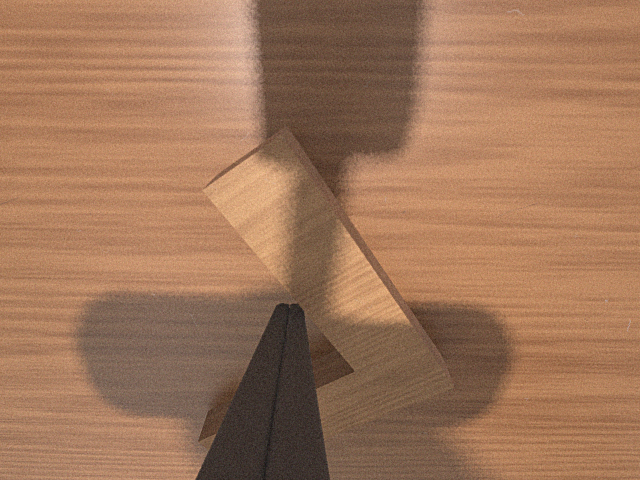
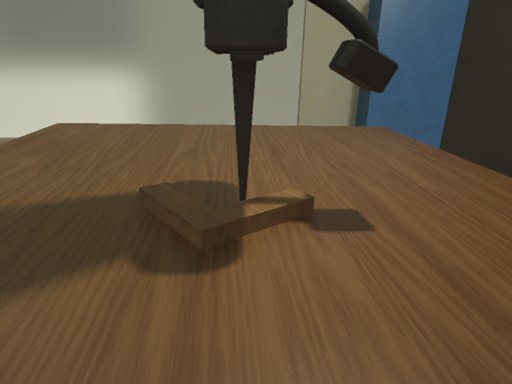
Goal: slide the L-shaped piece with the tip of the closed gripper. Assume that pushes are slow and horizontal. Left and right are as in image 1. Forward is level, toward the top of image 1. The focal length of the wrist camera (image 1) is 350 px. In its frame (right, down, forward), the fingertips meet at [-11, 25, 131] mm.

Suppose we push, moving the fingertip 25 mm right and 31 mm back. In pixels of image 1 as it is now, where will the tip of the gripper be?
[354, 367]

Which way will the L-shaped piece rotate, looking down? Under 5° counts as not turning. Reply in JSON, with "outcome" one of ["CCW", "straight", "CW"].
{"outcome": "straight"}

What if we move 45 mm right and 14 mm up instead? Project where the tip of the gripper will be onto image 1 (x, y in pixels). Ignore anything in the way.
[418, 333]
